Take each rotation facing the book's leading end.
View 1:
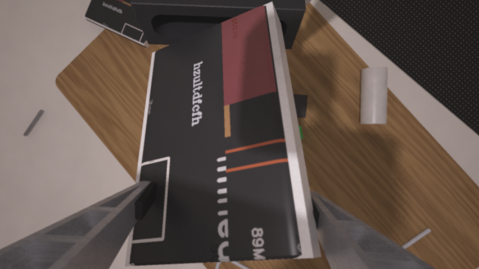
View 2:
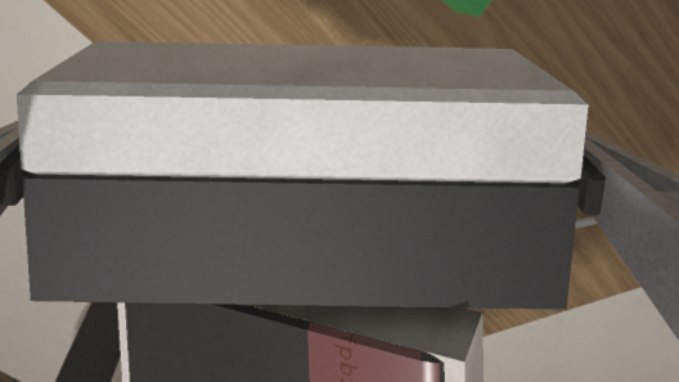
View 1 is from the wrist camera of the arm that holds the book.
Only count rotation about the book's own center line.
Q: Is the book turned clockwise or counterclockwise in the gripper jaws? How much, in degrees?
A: clockwise, 28°
